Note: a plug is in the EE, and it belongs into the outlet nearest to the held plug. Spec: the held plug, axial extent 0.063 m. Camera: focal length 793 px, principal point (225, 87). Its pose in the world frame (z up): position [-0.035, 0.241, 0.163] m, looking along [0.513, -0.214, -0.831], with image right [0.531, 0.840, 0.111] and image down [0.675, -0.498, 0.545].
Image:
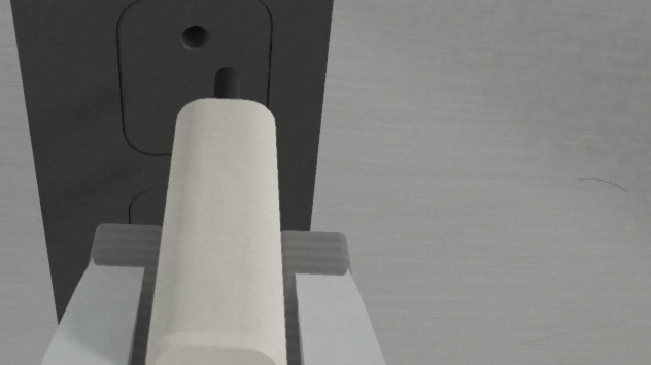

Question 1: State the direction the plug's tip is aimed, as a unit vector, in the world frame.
[0.07, 0.12, -0.99]
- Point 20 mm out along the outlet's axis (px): (204, 141)
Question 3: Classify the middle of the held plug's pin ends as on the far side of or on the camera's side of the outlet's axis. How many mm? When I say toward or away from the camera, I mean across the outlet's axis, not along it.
Far side, 0.6 mm
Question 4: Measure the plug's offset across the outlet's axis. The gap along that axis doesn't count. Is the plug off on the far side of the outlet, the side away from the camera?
Yes
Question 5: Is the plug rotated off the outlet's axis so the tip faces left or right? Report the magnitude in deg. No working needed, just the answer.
Right, 8°
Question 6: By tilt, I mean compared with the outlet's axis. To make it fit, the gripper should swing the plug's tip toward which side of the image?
Left
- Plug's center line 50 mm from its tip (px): (217, 344)
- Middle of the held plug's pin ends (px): (226, 119)
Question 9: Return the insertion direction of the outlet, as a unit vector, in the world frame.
[0.00, 0.00, -1.00]
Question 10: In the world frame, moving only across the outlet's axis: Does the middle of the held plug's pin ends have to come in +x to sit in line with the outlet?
No
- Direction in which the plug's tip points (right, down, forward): [0.02, -0.55, 0.83]
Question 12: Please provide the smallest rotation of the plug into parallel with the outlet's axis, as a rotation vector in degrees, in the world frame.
[-7, 4, 0]
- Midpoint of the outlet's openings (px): (195, 80)
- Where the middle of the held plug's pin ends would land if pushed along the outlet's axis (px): (218, 78)
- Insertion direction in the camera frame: [-0.11, -0.54, 0.83]
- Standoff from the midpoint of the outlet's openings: 13.8 mm
